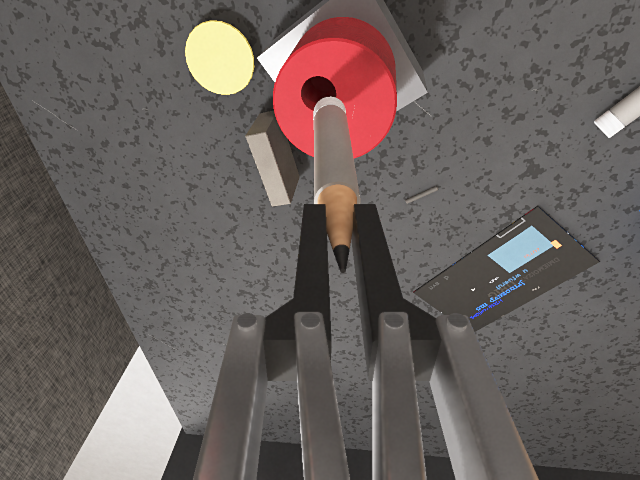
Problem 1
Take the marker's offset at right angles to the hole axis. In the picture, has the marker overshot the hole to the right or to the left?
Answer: It has overshot to the right.
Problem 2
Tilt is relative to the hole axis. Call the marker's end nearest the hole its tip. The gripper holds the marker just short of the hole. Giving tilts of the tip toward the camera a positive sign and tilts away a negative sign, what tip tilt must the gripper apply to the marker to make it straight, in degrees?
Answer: +3°
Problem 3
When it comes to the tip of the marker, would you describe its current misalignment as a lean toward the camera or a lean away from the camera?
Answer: Away
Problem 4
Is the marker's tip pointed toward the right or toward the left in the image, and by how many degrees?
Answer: Toward the left, 8°
